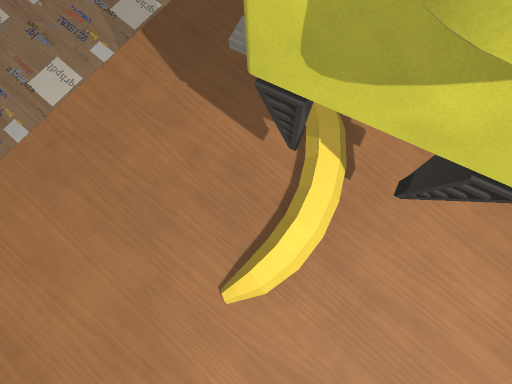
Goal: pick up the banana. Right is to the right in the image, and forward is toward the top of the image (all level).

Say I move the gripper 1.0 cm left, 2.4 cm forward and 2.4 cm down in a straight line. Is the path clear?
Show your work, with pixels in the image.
Path of the gripper's tip: (346, 166) to (320, 143)
Height above the table: 4.8 cm to 2.4 cm
Nothing is in the way.
Answer: Yes
